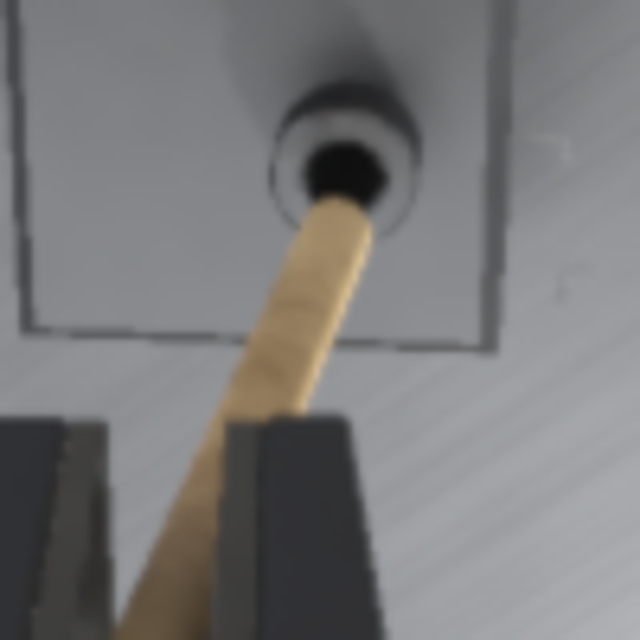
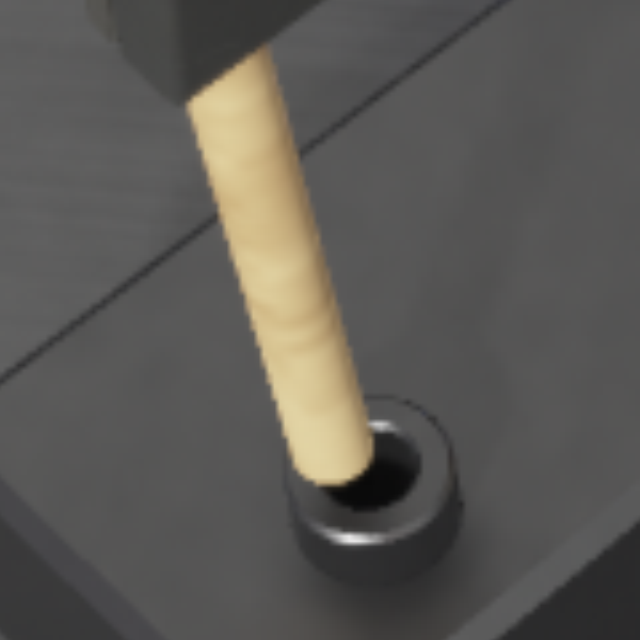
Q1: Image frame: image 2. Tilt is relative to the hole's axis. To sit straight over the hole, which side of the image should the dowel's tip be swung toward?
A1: Left
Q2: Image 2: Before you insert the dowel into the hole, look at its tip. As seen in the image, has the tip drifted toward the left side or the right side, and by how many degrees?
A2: The right side, 2 degrees
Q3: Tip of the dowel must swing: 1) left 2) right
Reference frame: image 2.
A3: 1
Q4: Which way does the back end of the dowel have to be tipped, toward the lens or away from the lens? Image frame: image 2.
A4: Toward the lens
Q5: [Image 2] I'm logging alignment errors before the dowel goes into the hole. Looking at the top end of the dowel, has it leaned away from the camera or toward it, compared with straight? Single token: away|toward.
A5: away
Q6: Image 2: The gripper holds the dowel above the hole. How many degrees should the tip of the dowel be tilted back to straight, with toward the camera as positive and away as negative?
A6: -4°
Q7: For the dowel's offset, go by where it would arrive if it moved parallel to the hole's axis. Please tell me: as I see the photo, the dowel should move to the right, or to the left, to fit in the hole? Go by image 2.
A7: To the right
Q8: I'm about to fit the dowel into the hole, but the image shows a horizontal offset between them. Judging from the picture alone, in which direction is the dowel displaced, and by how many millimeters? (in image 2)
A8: Left, 1.8 mm.
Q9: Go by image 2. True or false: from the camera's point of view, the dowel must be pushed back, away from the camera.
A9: True
